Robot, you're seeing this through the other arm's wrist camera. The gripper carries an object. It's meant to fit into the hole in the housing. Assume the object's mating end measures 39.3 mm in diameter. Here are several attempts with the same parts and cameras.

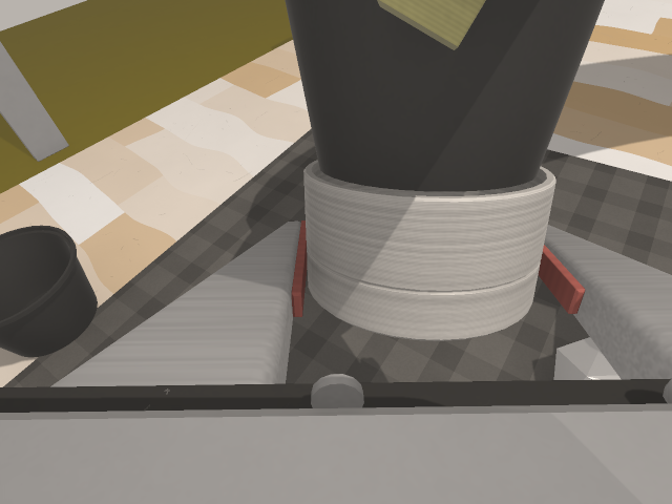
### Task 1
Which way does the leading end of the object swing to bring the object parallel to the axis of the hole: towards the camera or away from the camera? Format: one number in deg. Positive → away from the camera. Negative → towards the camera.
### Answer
0

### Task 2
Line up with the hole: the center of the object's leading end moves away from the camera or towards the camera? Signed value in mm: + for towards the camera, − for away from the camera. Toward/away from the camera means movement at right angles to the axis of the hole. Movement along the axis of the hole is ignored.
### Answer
0.0
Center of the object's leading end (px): (423, 166)
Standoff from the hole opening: 0.2 mm

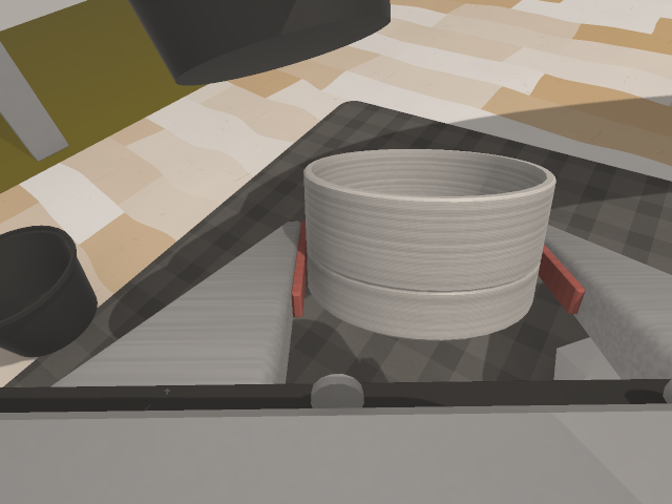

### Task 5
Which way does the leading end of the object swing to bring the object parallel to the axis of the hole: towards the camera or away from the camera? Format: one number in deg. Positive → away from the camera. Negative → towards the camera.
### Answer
2

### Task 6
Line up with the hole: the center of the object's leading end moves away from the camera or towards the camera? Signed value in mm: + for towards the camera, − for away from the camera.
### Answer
3.0
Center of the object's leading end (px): (283, 54)
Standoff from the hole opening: 19.7 mm

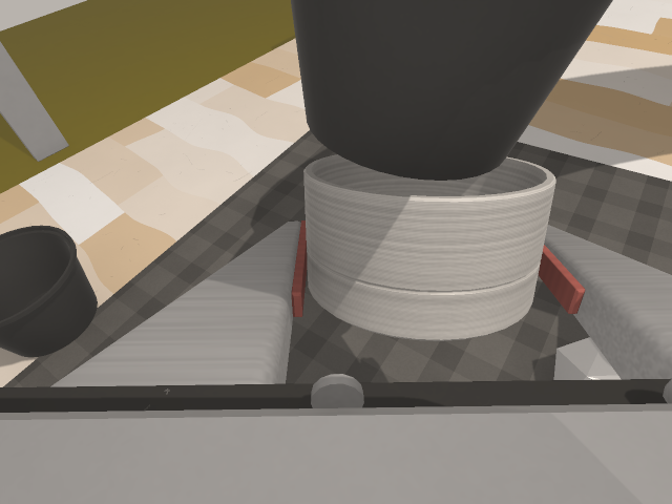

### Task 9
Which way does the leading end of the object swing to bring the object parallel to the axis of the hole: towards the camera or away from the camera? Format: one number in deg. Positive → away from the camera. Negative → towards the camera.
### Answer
-18

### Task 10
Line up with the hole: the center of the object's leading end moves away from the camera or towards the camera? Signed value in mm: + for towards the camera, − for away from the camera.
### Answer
5.4
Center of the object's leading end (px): (406, 125)
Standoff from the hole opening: 7.1 mm

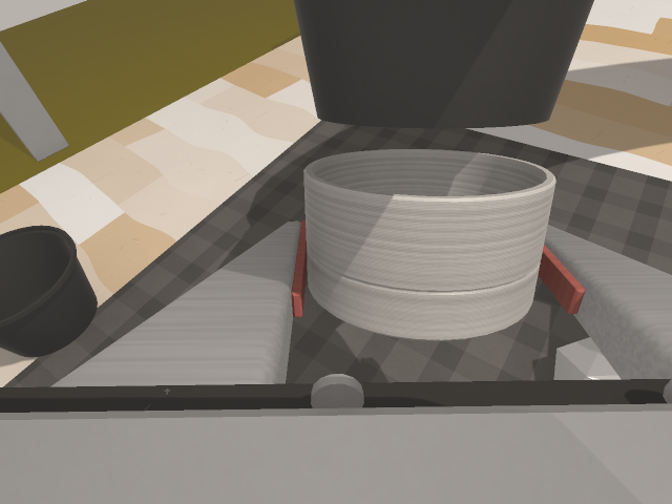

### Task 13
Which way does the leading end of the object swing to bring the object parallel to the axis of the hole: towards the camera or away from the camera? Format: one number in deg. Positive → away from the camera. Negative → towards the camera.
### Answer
0

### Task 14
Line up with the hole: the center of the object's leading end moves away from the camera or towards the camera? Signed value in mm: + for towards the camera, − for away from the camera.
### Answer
-1.2
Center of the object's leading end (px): (427, 115)
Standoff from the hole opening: 9.4 mm

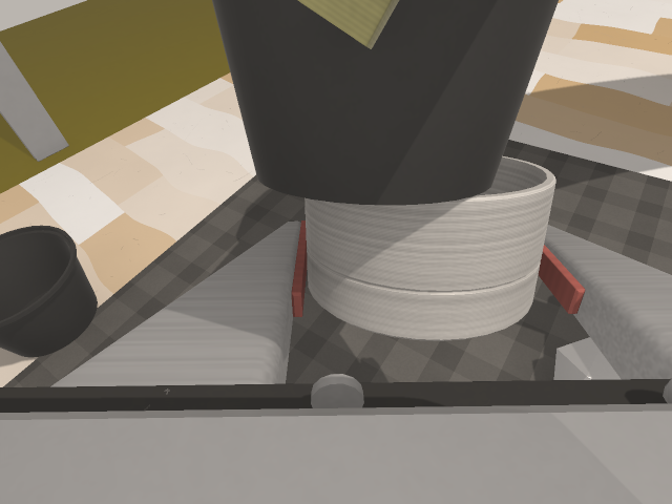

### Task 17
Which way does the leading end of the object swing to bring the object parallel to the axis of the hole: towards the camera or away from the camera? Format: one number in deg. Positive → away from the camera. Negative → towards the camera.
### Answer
0

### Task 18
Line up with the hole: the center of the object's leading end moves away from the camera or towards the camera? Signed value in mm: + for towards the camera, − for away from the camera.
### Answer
-8.8
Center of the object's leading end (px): (372, 173)
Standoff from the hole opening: 0.5 mm

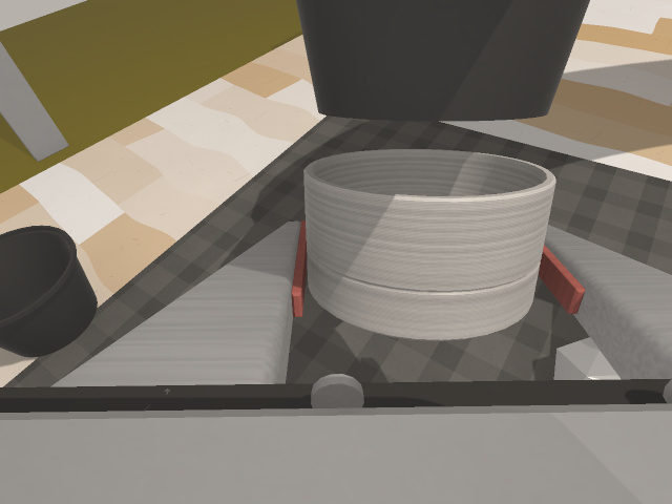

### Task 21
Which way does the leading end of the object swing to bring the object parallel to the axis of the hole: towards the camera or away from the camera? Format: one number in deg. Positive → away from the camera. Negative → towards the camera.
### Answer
0

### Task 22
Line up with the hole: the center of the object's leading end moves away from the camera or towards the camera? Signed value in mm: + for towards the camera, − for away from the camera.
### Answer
0.0
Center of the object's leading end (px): (427, 111)
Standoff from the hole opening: 10.1 mm

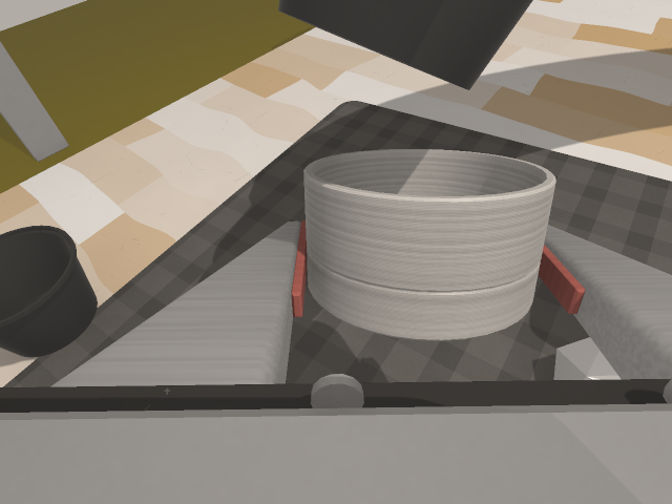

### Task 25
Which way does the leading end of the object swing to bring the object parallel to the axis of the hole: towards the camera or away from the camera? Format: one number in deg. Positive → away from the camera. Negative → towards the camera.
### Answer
-1

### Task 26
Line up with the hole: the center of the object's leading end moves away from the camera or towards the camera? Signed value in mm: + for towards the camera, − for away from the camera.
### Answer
9.7
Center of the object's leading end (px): (375, 51)
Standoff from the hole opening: 20.4 mm

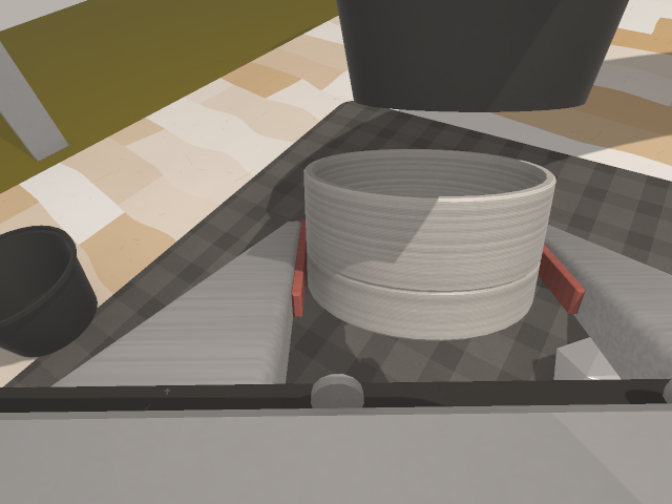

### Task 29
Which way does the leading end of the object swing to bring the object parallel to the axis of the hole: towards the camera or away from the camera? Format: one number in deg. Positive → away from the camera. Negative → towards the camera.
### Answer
-2

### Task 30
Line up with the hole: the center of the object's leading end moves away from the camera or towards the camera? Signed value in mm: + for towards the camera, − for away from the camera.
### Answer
2.8
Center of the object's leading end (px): (462, 99)
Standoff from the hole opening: 12.0 mm
